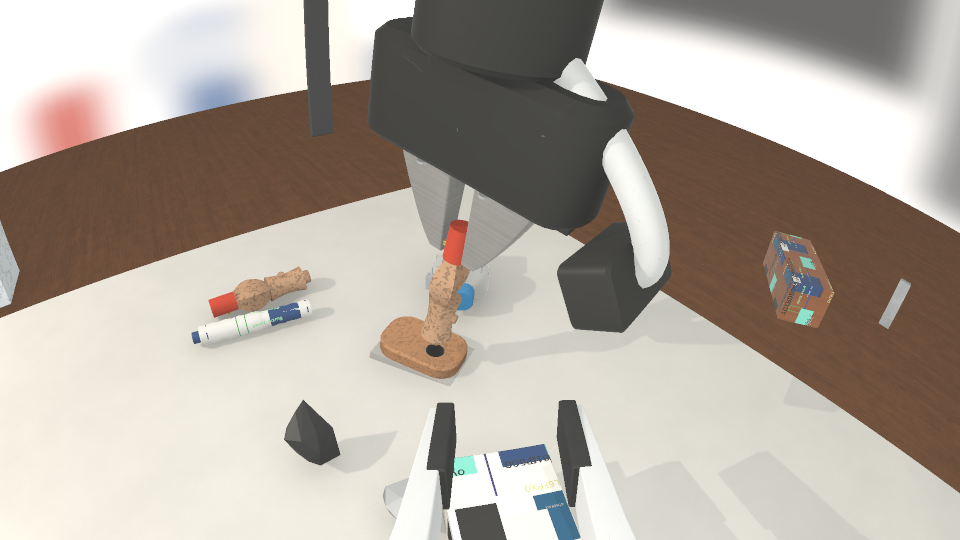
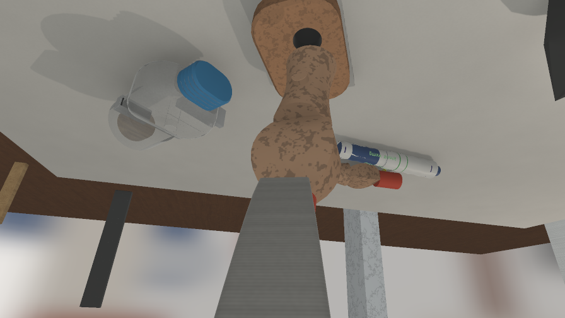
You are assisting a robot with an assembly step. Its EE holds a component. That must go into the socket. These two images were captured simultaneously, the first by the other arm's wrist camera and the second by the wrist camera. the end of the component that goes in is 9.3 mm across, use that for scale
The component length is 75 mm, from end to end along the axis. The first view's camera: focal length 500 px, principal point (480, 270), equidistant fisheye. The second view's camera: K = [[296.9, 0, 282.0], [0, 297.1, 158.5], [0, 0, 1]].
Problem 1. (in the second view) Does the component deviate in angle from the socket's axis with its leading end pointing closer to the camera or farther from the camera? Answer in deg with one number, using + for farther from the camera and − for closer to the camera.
3.6

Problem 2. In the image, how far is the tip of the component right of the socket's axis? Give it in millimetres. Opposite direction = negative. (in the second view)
2.2

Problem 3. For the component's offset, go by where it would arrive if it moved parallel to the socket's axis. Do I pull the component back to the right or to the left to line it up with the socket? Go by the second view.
left

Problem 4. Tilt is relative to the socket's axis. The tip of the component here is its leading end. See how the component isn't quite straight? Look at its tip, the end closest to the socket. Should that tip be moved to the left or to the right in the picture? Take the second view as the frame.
Left

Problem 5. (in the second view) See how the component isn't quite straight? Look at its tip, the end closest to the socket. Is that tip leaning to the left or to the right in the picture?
Right
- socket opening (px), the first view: (435, 350)
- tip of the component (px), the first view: (434, 339)
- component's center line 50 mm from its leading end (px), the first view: (452, 269)
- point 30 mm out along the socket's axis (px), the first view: (439, 311)
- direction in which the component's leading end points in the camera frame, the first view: [-0.24, 0.80, 0.54]
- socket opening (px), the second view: (307, 40)
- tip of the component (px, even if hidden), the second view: (312, 58)
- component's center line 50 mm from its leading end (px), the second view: (294, 175)
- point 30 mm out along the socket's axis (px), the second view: (304, 99)
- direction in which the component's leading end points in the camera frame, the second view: [0.15, -0.81, 0.57]
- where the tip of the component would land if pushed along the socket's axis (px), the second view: (313, 40)
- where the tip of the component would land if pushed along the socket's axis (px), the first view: (432, 352)
